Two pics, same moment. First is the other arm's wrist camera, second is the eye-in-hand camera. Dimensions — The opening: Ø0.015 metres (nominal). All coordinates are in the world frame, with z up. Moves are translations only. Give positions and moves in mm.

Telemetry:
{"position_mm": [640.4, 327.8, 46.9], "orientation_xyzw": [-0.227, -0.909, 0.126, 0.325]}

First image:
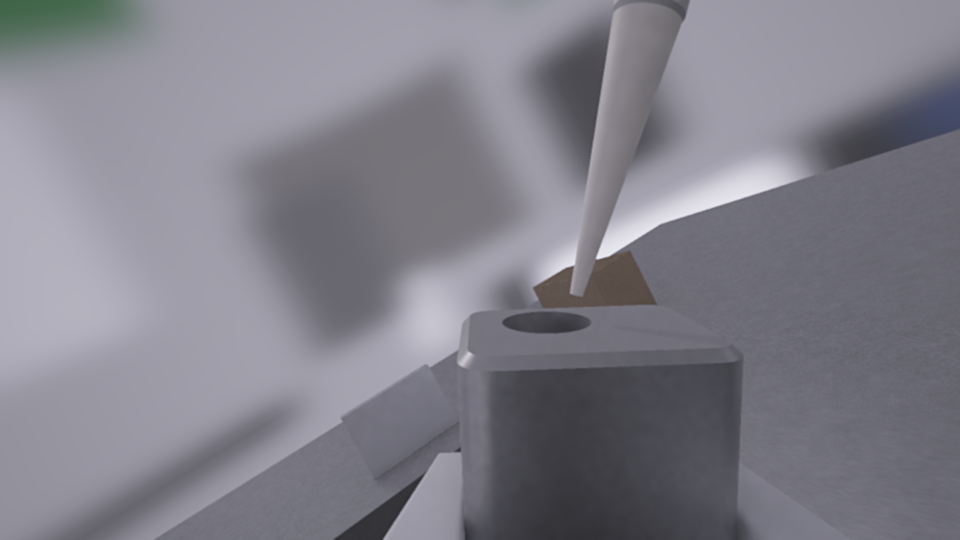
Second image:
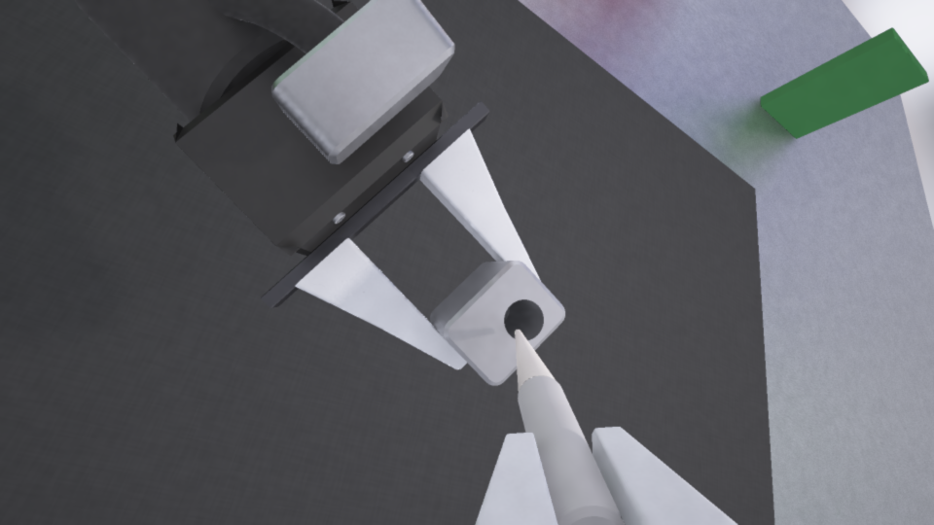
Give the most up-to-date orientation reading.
[-0.227, -0.909, 0.126, 0.325]
